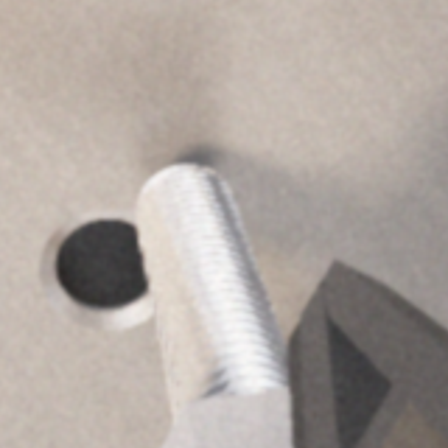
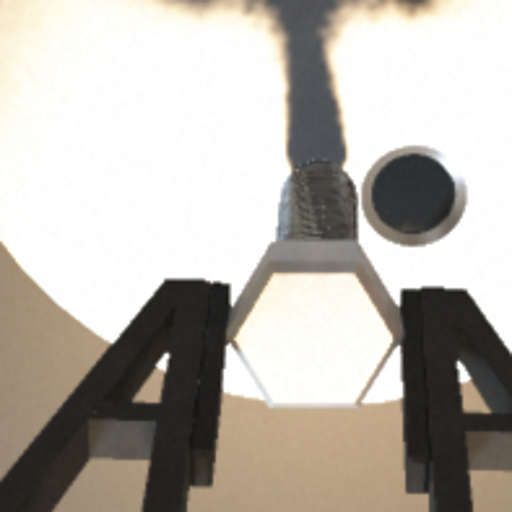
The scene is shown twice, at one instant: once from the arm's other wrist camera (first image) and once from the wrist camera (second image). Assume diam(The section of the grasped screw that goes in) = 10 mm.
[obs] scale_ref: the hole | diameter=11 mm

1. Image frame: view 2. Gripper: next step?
Tilt the grasped screw's tail end 3° farther from the camera, pivoting on its tip. Shift the grasped screw 12.0 mm right and 3.9 mm farther from the camera. Then push it straight in.
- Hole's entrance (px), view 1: (107, 270)
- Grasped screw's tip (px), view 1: (185, 209)
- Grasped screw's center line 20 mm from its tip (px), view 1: (212, 310)
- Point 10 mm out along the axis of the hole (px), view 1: (108, 317)
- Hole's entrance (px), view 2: (414, 196)
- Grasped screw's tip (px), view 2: (319, 196)
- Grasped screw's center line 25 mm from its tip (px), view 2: (317, 255)
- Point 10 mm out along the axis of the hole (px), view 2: (418, 221)
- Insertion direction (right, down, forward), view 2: [-0.04, -0.34, 0.94]
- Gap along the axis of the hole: 7.4 mm
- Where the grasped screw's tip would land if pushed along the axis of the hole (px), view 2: (318, 178)
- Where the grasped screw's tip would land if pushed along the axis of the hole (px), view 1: (180, 178)
